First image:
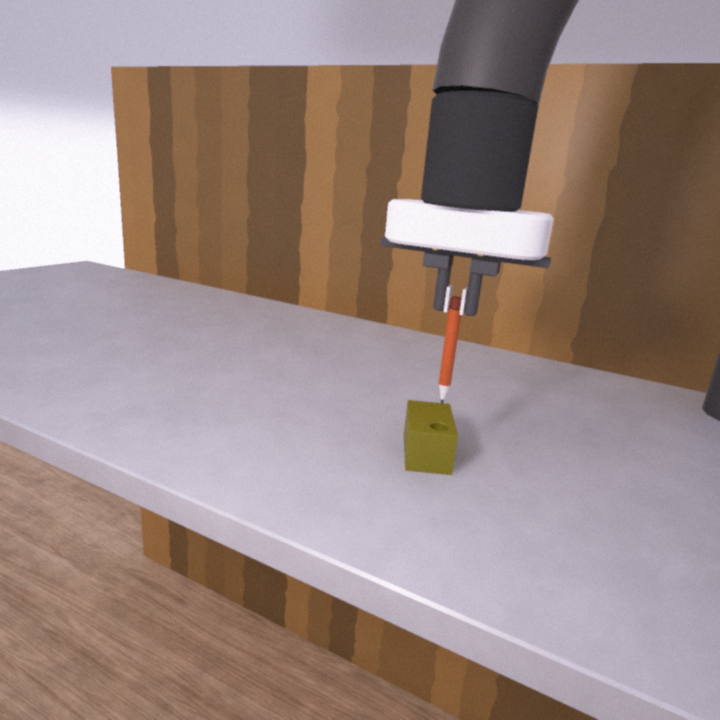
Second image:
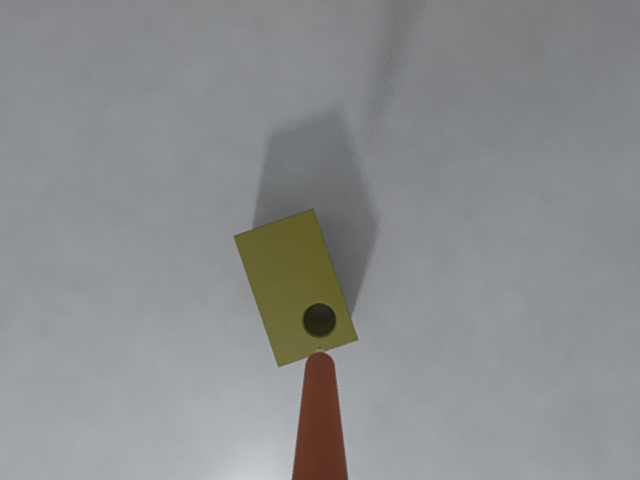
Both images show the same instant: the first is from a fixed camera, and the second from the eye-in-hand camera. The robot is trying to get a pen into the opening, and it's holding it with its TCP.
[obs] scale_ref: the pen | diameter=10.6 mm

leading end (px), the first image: [441, 403]
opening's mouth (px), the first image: [439, 426]
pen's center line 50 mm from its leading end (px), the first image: [449, 348]
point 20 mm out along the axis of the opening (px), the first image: [442, 405]
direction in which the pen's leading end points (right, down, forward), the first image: [-0.08, 0.94, 0.33]
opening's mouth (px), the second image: [319, 320]
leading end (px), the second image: [320, 348]
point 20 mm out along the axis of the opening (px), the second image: [319, 332]
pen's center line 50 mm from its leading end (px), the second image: [320, 417]
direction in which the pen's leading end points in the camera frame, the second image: [0.00, 0.00, 1.00]
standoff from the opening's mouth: 23.9 mm
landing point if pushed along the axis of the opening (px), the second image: [320, 331]
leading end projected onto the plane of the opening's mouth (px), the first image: [438, 428]
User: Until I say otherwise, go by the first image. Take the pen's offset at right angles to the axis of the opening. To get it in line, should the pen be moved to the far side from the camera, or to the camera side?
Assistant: To the far side from the camera, 5.4 mm.
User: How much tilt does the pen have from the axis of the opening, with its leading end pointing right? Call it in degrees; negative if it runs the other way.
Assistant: 0
